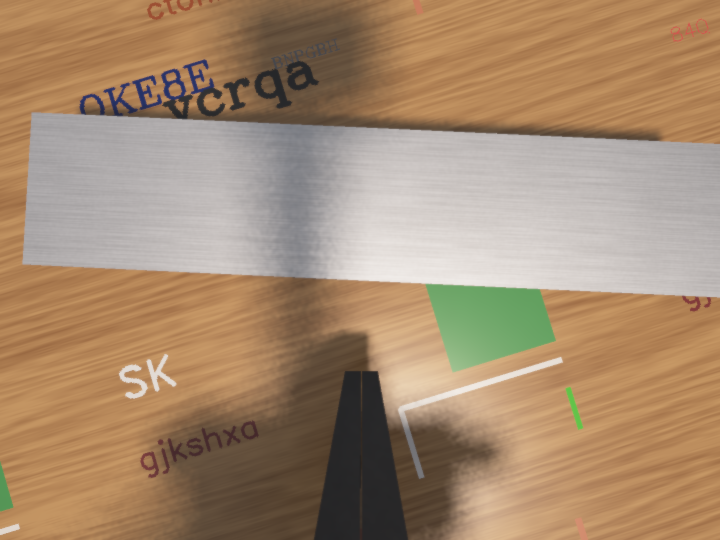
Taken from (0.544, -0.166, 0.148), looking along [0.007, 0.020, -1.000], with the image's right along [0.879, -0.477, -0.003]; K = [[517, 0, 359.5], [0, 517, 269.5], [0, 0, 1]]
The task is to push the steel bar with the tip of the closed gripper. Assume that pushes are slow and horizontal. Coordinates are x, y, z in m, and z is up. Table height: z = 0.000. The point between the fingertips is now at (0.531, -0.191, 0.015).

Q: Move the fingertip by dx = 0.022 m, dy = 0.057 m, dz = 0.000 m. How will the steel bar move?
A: It slides, and turns clockwise by about 25° (seen from above).
